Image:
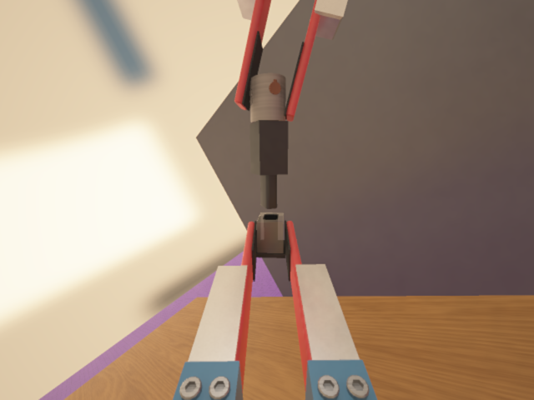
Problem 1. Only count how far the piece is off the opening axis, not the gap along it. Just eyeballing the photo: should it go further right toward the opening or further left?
It should go further right.
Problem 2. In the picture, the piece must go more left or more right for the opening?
More right
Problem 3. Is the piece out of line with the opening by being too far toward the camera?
Yes
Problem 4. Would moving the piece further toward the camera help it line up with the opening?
No
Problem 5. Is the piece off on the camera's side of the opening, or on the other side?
the camera's side
